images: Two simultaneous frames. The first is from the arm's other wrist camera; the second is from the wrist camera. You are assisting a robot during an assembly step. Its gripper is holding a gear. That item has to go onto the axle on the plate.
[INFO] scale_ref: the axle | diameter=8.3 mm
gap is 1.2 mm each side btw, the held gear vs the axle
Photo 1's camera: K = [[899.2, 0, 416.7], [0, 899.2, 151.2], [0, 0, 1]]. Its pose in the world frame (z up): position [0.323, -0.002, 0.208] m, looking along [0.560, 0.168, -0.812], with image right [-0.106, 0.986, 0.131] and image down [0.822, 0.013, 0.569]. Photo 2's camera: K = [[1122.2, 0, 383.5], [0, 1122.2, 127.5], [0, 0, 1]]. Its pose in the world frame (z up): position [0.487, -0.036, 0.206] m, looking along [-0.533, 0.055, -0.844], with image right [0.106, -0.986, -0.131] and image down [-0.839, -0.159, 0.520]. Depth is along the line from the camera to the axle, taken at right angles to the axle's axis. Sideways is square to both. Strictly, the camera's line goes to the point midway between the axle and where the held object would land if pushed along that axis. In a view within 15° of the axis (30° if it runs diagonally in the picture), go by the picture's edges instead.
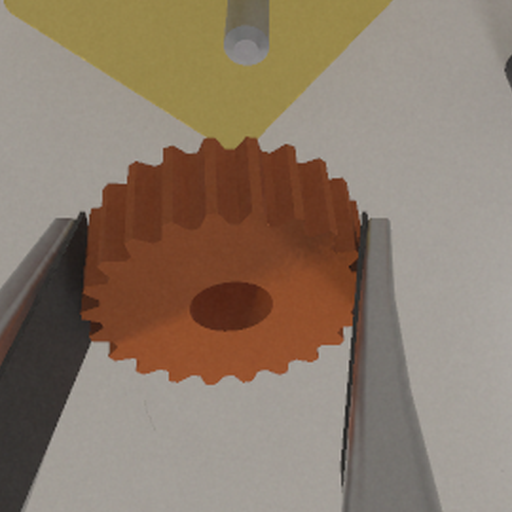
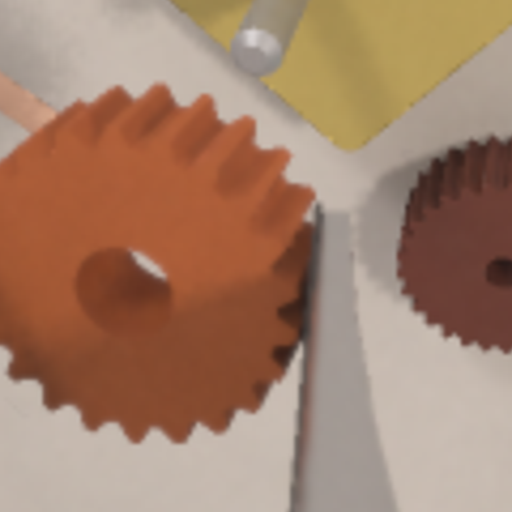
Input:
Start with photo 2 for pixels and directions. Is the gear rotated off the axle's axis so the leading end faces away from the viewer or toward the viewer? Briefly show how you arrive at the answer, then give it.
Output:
Leading end at (169, 238)
10 mm back along its center line: (135, 280)
If it were straight, that would be at (142, 294)
The difference has a component of 9.0 px toward the viewer
At about 6.94 px/mm, that's 9.0 / 6.94 = 1.3 mm
Its rear end leans asin(1.3 / 10) = 7° that way, so its leading end points away from the viewer
So: Away
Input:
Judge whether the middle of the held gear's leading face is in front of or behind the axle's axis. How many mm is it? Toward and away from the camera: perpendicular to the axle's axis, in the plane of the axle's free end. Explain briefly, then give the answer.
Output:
Photo 2: leading end at (169, 238), axle at (253, 58)
Photo 1: leading end at (227, 232), axle at (246, 50)
Let g be the gap along the axis, d the offset away from photo 2's camera, and s the offset to the right in photo 2
s ≈ 0.4 mm
In photo 2 it looks 22.5 mm out along the axis: 0.52 g + 0.85 d = 22.5
In photo 1 it looks 25.6 mm out along the axis: 0.48 g - 0.84 d - 0.26 s = 25.6
Solving: g = 48.2 mm, d = -3.0 mm
So: 3.0 mm in front
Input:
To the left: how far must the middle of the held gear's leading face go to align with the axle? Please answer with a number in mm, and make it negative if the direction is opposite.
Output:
0.4
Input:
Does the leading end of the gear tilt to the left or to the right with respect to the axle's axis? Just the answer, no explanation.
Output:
Right
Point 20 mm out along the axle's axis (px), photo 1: (243, 108)
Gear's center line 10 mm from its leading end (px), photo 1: (230, 289)
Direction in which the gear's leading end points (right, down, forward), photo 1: [-0.19, -0.70, 0.69]
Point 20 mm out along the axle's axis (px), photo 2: (219, 127)
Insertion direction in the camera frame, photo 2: [0.13, -0.52, 0.84]
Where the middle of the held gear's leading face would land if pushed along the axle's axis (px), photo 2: (263, 43)
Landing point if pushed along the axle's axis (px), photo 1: (238, 64)
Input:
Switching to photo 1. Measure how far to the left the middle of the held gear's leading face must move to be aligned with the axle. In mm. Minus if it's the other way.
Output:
-1.3
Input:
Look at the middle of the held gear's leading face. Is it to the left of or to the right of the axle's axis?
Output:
Left
